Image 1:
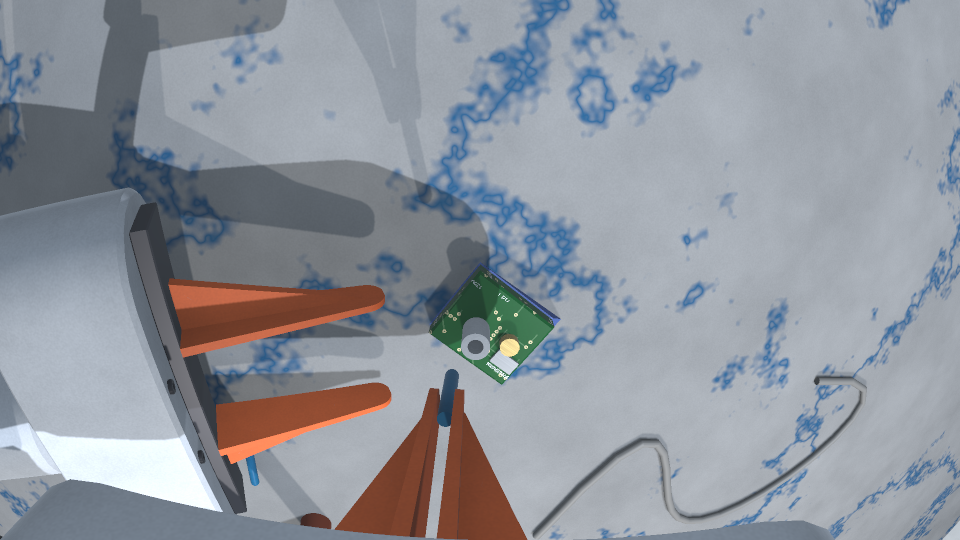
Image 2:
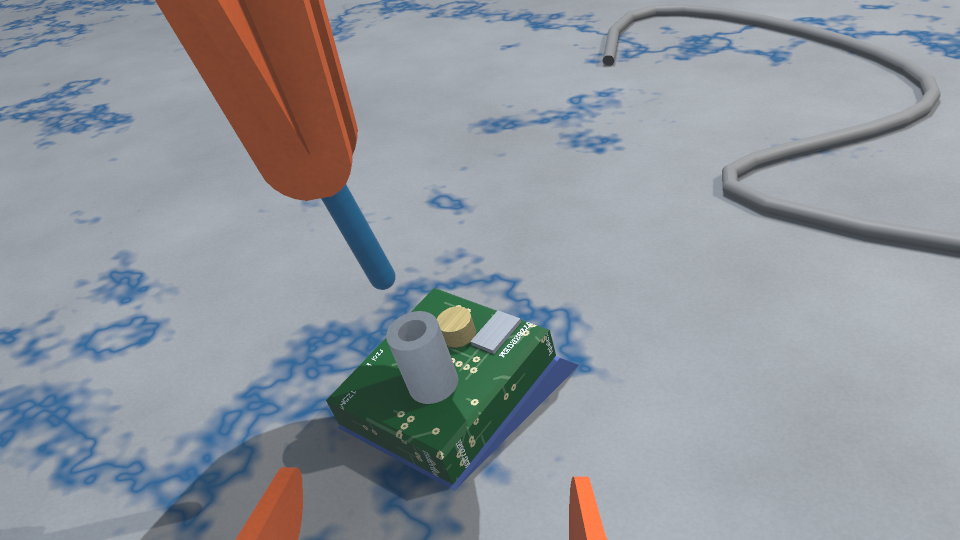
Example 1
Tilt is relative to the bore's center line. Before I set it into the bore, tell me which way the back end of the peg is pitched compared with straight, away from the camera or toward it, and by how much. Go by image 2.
Away from the camera by 2°
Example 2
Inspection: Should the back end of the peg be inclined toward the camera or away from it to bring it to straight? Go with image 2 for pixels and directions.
The back end should be inclined 2° toward the camera.
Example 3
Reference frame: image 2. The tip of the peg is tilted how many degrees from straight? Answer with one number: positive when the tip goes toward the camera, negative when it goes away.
+2°
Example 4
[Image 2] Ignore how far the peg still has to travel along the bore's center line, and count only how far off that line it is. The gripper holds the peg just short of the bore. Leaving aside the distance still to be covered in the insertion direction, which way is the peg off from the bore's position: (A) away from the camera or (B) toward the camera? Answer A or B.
B
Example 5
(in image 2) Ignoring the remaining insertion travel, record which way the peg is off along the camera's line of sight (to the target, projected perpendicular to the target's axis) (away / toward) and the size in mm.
Toward, 7.3 mm
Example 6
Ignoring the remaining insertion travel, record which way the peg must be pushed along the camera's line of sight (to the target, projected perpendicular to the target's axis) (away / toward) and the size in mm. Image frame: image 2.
Away, 7.3 mm
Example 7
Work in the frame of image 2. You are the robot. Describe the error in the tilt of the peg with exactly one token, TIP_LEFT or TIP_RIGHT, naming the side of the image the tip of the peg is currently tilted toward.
TIP_RIGHT
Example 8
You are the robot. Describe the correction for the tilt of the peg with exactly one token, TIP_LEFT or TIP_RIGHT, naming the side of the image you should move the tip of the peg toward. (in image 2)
TIP_LEFT
